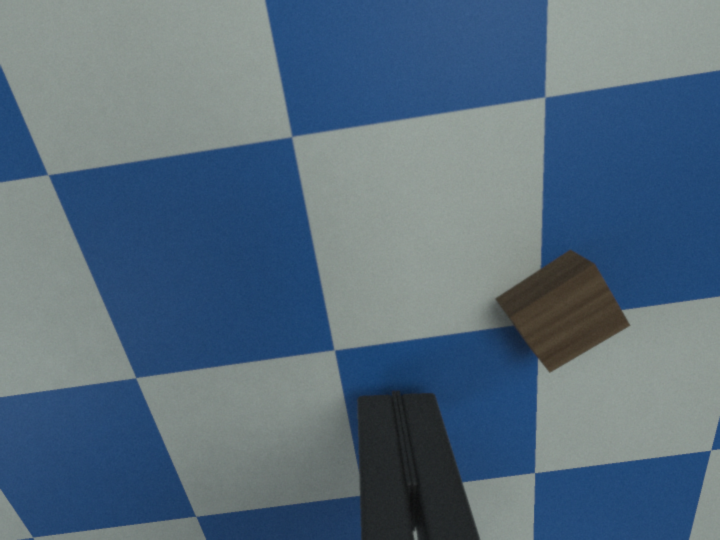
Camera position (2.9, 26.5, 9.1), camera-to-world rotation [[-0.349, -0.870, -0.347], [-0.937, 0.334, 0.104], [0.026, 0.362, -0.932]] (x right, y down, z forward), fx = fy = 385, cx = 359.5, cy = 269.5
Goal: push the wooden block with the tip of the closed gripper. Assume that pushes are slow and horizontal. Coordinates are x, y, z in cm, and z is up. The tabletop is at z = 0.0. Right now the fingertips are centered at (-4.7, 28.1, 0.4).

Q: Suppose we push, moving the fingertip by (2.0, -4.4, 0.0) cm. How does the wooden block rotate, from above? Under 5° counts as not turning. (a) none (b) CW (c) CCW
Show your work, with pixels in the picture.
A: The push goes from (395, 410) to (535, 301).
In the picture, it goes mostly right.
The center of mass is at (560, 311).
The push's line passes above the center of mass.
Pushing right, above the center of mass, turns it clockwise.
Answer: b
